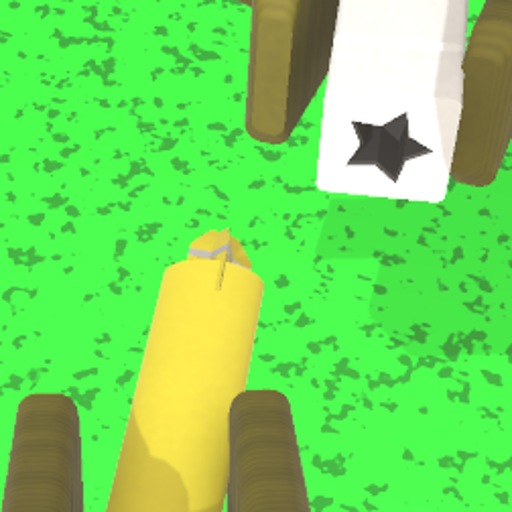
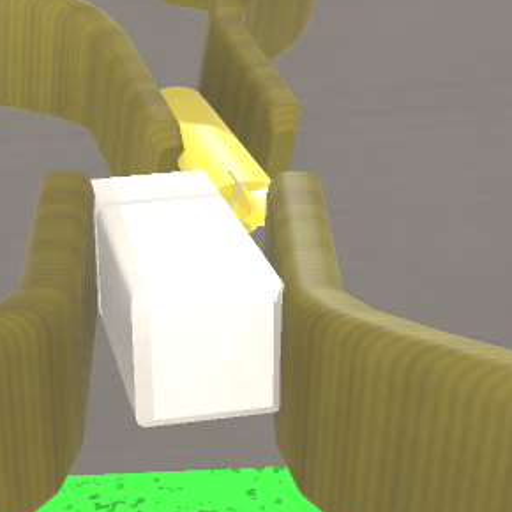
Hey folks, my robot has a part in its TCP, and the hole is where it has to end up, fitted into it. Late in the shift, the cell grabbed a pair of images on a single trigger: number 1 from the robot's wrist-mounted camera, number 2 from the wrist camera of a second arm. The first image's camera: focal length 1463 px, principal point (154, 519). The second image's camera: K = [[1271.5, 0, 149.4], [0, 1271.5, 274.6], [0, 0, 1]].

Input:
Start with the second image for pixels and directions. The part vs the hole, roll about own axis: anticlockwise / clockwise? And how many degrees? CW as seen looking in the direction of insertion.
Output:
0 degrees

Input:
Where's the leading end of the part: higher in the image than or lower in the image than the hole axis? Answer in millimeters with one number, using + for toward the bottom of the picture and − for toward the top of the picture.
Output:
2.7

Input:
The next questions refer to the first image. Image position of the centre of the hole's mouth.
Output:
(386, 147)

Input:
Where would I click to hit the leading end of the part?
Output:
(222, 238)

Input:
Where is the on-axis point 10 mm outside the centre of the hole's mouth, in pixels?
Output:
(376, 237)

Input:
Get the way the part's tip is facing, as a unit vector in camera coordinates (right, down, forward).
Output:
[0.17, -0.79, 0.59]

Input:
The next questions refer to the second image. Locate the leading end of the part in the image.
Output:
(256, 219)

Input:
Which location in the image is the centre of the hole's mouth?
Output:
(148, 231)

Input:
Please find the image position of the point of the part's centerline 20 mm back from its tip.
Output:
(209, 154)

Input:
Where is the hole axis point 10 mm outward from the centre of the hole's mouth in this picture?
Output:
(129, 192)

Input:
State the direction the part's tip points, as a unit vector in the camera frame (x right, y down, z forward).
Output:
[0.16, 0.38, -0.91]

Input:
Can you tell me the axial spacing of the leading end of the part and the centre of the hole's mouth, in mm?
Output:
8.4

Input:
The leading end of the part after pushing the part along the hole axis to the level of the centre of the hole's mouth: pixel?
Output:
(281, 253)

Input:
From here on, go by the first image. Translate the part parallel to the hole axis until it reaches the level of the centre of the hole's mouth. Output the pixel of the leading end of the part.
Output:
(237, 165)

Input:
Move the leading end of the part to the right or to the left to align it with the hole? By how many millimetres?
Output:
10.9 mm right

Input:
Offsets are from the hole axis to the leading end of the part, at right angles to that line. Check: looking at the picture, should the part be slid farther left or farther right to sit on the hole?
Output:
Farther right
